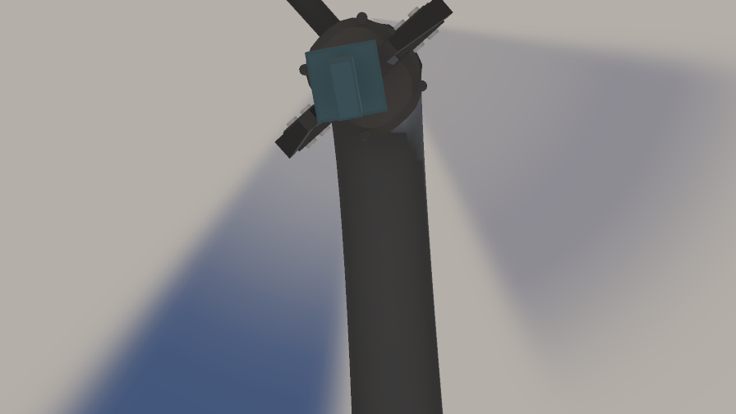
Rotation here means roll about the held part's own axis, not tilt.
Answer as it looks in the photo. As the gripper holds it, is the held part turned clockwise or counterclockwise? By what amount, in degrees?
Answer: 32° clockwise
